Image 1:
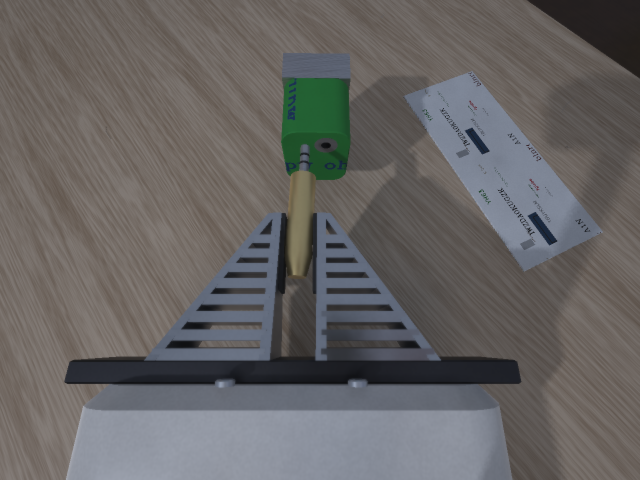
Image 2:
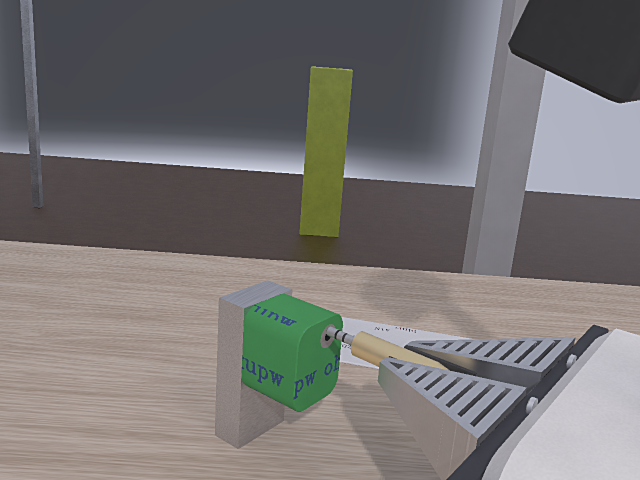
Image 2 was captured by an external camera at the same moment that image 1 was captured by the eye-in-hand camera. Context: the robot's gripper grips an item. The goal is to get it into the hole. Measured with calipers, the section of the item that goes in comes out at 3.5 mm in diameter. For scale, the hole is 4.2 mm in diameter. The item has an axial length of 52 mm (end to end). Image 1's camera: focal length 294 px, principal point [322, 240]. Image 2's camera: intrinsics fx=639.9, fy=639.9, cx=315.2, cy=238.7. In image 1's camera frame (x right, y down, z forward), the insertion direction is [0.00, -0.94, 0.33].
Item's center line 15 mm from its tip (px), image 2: [360, 344]
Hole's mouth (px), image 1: [326, 145]
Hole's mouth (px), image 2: [328, 336]
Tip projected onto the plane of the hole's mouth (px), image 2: [316, 325]
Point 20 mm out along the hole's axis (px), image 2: [370, 353]
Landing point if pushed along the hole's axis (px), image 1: [305, 133]

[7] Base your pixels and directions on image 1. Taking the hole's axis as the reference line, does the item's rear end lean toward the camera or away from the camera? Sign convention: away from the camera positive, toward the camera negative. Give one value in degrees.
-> 0
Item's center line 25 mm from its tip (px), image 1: [301, 204]

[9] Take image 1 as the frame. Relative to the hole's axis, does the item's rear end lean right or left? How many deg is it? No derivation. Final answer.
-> Left, 2°

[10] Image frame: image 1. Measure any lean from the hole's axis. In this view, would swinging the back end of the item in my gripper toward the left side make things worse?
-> Yes
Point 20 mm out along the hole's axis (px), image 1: [326, 187]

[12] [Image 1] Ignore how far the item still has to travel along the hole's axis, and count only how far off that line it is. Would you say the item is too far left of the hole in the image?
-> Yes

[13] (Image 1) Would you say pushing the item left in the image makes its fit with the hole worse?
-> Yes
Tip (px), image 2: [328, 330]

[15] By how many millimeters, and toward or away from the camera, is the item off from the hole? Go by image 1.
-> 7 mm toward the camera.

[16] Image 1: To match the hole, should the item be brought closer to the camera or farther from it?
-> Farther
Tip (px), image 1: [305, 146]

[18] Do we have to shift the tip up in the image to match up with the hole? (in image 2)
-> No

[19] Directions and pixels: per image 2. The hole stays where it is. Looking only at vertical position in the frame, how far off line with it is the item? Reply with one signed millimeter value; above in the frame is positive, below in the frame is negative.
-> +2 mm
